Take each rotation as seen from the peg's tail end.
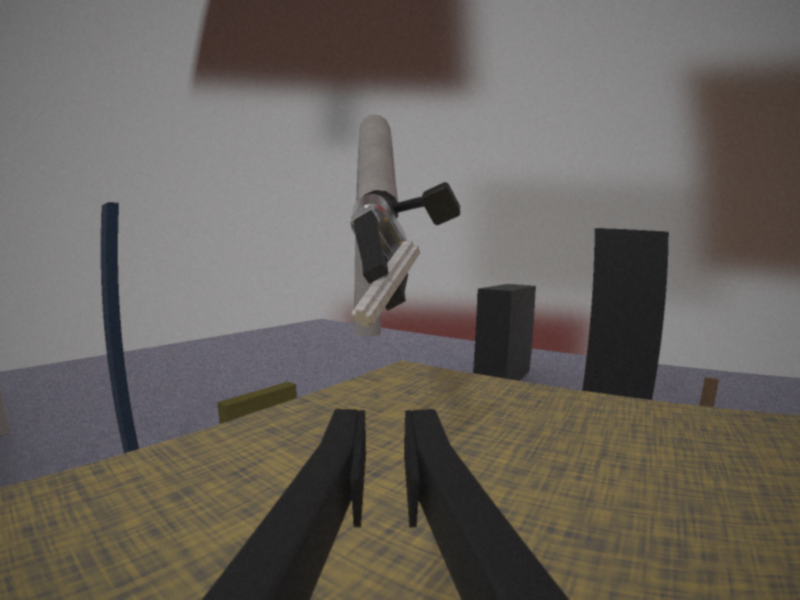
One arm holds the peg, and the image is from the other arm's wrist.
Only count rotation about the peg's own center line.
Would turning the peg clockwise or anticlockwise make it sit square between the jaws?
Clockwise
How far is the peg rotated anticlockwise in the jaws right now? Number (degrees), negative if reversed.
16
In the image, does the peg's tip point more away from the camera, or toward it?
Toward
